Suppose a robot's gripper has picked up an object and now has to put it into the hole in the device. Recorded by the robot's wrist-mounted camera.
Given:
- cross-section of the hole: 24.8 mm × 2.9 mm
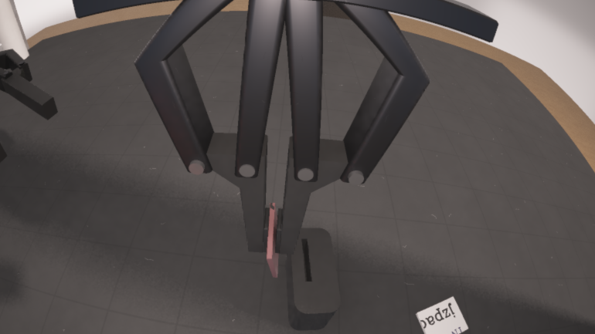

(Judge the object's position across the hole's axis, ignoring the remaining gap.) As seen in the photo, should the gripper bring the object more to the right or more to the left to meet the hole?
It should bring it more to the right.
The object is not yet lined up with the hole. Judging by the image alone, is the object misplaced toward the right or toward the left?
Toward the left
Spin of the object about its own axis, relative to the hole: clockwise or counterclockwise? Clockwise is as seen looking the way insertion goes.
Clockwise
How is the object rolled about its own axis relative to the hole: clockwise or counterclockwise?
Clockwise
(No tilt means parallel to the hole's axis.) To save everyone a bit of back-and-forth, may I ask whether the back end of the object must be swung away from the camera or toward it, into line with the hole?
Away
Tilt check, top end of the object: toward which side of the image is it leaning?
Left
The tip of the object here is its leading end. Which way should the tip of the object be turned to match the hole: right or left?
Left
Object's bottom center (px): (276, 253)
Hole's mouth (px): (306, 258)
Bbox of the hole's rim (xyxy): [301, 238, 311, 281]
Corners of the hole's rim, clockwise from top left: (301, 238), (307, 238), (311, 281), (305, 281)
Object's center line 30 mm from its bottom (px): (271, 231)
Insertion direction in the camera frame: [-0.01, 0.59, 0.81]
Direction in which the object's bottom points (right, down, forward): [0.11, 0.40, 0.91]
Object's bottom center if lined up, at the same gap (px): (307, 256)
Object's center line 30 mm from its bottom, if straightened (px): (280, 217)
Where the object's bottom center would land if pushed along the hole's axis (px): (276, 256)
